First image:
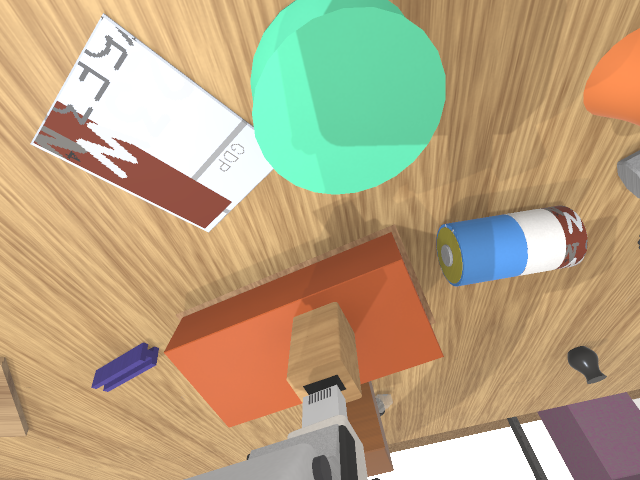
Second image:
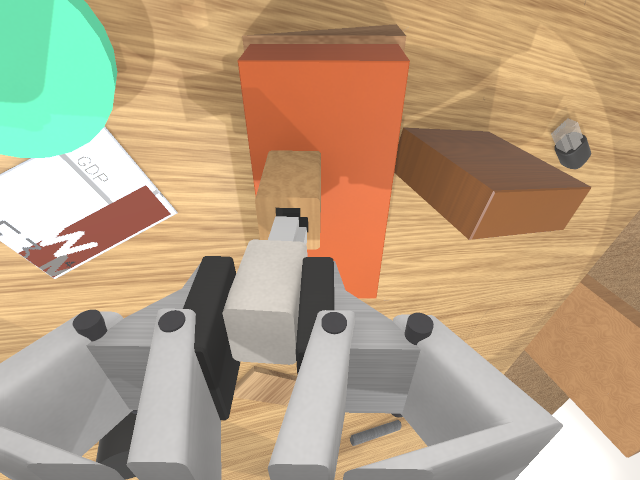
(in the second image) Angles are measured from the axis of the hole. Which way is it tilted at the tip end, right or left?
right
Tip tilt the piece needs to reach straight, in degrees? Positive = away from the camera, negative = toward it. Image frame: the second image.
-2°
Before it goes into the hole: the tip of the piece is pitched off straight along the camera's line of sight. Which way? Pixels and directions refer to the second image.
Away from the lens
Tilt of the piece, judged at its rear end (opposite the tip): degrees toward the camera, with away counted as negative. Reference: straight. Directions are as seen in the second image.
2°
